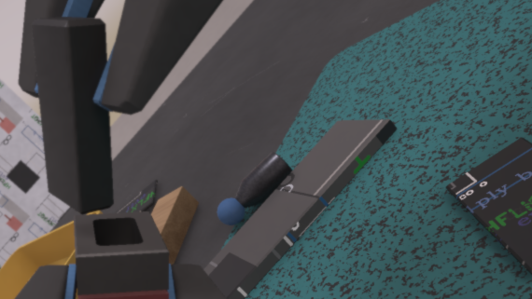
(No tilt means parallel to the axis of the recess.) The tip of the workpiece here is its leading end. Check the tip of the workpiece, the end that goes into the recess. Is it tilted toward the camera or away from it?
Away from it
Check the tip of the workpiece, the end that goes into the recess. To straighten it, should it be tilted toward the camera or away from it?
Toward the camera
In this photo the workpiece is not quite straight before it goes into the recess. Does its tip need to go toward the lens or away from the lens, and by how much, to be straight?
Toward the lens, 4°
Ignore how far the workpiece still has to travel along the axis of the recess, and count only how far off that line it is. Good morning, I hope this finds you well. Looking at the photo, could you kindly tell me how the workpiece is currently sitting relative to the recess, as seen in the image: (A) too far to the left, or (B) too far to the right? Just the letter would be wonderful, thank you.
A
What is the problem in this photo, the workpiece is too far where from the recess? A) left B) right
A
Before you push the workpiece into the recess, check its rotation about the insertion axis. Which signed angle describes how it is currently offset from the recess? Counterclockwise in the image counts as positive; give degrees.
+25°
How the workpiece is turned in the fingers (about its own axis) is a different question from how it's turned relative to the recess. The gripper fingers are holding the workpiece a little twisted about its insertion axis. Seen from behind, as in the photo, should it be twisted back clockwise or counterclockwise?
Counterclockwise
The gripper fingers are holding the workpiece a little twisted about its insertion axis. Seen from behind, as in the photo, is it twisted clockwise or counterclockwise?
Clockwise
